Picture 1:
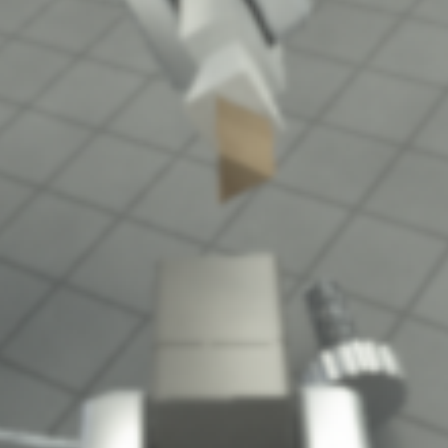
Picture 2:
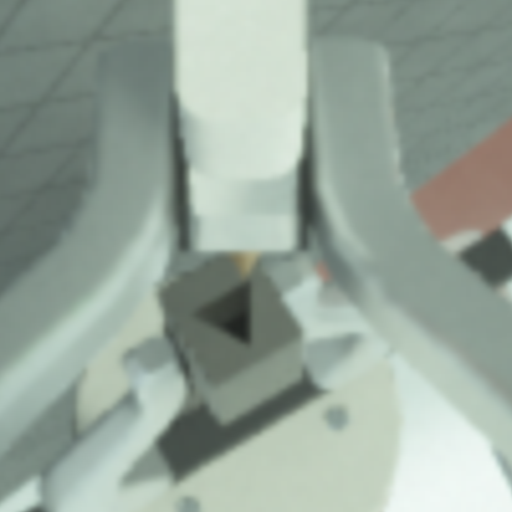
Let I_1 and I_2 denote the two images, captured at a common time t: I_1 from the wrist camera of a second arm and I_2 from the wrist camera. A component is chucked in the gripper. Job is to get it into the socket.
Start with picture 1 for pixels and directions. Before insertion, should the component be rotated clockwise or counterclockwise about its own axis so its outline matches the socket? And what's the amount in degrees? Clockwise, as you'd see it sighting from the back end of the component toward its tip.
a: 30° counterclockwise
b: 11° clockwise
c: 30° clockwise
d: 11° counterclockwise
a
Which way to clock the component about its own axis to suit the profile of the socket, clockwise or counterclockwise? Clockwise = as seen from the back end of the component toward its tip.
counterclockwise
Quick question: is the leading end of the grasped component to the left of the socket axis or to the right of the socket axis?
right
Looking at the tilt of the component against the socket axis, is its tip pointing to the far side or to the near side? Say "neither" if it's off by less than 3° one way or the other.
neither
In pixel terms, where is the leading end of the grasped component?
[237, 178]
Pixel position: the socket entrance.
[219, 308]
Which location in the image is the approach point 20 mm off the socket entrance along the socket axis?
[216, 213]
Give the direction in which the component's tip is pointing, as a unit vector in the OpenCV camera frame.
[0.01, 0.76, -0.65]
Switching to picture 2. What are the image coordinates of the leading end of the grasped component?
[244, 236]
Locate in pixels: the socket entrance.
[230, 313]
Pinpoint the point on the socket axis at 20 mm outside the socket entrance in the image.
[224, 268]
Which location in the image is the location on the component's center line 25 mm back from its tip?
[242, 158]
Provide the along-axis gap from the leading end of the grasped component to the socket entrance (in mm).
27.8
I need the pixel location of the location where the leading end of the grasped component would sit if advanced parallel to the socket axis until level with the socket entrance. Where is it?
[249, 302]
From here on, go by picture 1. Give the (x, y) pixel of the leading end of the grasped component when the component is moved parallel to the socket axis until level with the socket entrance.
[244, 307]
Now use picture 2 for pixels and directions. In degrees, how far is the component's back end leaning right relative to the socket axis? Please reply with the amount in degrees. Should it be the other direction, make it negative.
1
